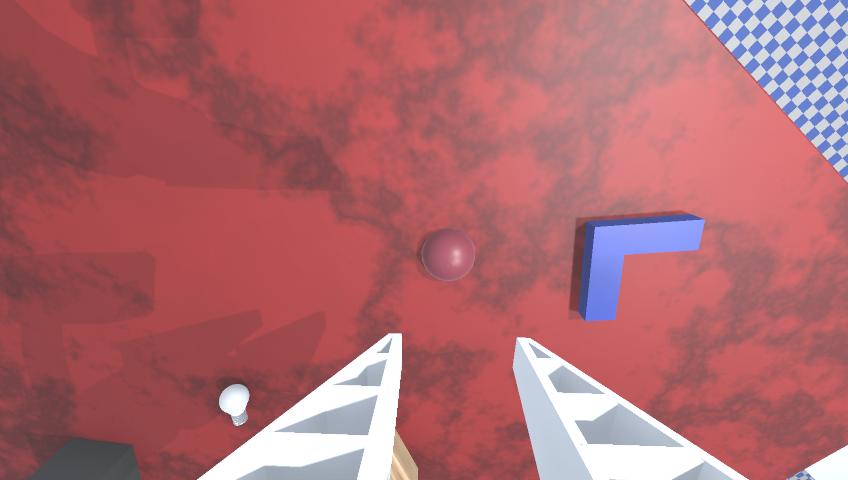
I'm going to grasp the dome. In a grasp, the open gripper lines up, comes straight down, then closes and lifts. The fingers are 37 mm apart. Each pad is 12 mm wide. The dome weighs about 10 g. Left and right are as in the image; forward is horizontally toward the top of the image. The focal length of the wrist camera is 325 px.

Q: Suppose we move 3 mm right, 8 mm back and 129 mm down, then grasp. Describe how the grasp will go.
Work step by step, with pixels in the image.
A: Open fingertips: (423, 238) and (475, 239)
Their height above the table: 12 mm
Way in: clear.
The fingers overlap it by 6 mm from their tips.
They meet a corner or a slope.
That's too steep for friction to hold.
Answer: It slips out as the fingers close.

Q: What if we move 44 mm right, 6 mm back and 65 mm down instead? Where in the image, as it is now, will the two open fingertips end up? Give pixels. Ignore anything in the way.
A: (498, 276) and (570, 278)

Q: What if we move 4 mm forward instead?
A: (401, 337) and (516, 341)
